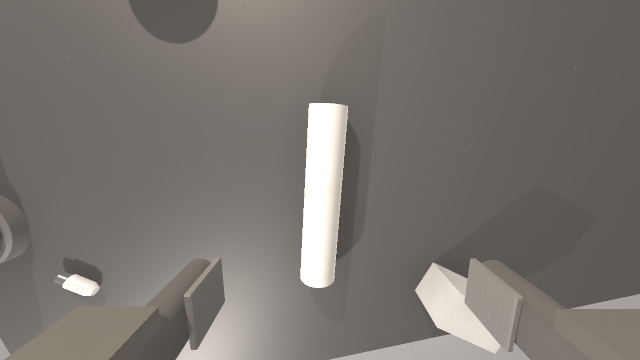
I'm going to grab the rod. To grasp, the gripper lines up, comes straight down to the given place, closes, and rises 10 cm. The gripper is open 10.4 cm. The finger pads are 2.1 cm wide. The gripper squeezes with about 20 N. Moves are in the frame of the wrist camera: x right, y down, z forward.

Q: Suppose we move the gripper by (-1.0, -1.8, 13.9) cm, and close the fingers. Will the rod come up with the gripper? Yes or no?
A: No

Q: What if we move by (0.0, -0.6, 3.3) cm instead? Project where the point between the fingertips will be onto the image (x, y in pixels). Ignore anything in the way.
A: (338, 244)

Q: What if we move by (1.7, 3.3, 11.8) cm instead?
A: (349, 261)

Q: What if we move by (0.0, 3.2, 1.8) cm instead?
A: (340, 327)

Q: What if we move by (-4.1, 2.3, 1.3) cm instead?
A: (258, 316)
